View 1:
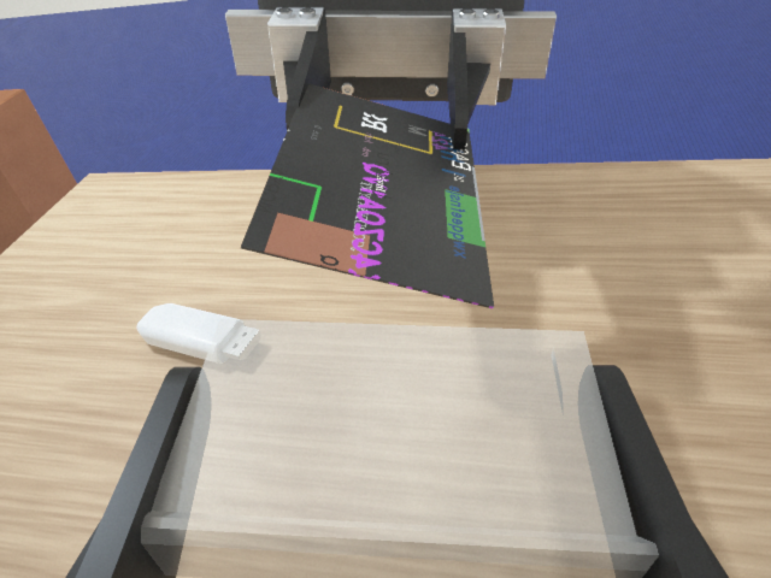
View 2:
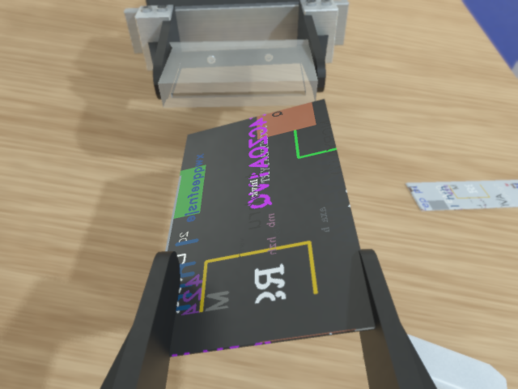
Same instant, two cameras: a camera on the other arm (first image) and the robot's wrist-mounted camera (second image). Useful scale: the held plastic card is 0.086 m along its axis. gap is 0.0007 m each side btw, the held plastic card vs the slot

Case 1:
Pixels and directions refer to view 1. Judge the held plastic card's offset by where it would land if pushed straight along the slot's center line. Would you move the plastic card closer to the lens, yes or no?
Yes

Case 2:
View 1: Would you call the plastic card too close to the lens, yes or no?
No

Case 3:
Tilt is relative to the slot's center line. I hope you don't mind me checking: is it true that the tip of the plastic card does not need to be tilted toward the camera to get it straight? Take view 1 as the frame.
Yes

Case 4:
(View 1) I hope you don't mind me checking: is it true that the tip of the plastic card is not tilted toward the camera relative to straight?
No

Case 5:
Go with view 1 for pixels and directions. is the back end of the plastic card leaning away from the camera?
yes

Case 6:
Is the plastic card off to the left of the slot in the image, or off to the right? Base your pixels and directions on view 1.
It's off to the left.

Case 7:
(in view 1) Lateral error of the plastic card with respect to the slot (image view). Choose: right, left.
Left
